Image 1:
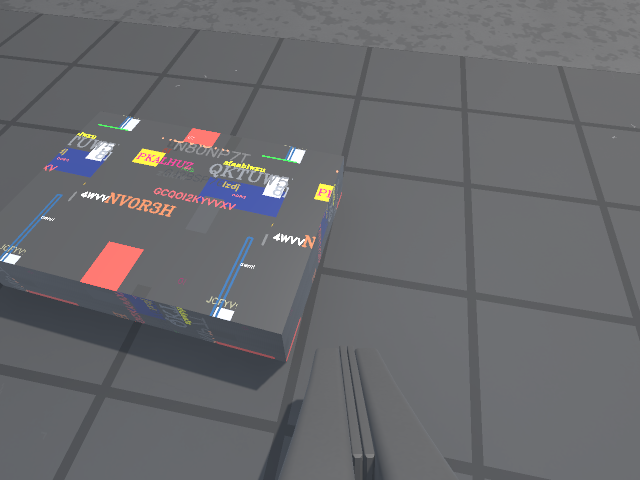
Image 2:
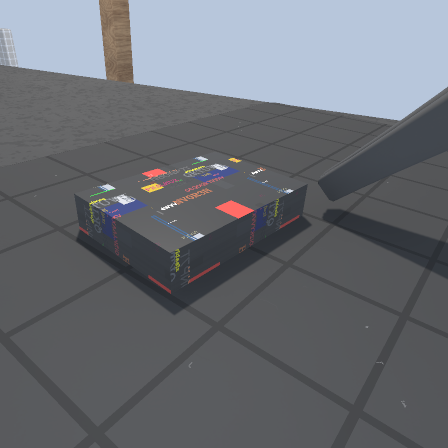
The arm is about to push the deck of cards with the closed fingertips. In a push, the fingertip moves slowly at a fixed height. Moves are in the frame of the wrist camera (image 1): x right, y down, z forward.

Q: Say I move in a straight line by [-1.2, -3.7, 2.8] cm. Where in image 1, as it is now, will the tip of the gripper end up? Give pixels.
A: [303, 225]

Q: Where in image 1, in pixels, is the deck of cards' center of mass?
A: [179, 218]

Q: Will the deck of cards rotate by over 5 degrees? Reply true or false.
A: true

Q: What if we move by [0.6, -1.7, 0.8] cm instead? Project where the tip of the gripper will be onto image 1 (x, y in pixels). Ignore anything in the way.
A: [367, 298]

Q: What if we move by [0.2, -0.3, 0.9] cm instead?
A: [351, 350]
